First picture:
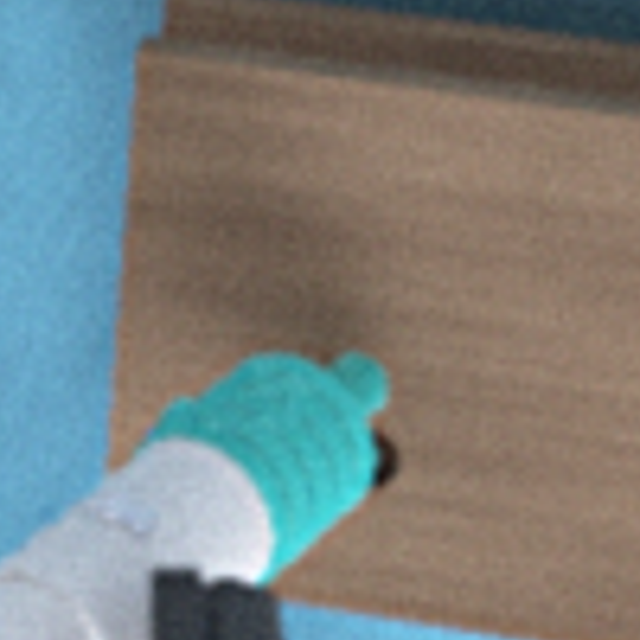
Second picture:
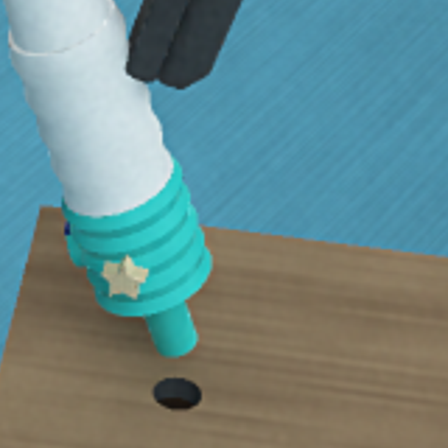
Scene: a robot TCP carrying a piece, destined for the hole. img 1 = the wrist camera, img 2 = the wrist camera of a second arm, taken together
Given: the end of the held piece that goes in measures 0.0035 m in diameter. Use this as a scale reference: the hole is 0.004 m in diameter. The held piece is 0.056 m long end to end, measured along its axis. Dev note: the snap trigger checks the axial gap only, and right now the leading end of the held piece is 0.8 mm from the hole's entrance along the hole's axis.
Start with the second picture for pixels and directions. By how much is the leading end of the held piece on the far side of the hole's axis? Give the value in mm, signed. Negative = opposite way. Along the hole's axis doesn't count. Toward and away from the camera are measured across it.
5.3
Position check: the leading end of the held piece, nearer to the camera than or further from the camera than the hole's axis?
further
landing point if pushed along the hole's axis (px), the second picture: [176, 350]
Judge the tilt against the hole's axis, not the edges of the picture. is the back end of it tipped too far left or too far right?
left
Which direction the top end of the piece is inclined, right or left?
It is inclined to the left.
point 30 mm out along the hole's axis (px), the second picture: [219, 80]
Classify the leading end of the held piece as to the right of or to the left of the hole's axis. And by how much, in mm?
0.6 mm left
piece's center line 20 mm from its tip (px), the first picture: [167, 541]
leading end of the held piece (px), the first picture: [361, 381]
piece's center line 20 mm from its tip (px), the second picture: [107, 150]
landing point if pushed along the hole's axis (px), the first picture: [363, 374]
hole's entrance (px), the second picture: [177, 393]
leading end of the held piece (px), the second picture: [177, 343]
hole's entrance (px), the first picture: [365, 459]
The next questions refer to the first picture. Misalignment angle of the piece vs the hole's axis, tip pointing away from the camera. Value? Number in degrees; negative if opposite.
-5
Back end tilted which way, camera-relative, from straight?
Away from the camera.
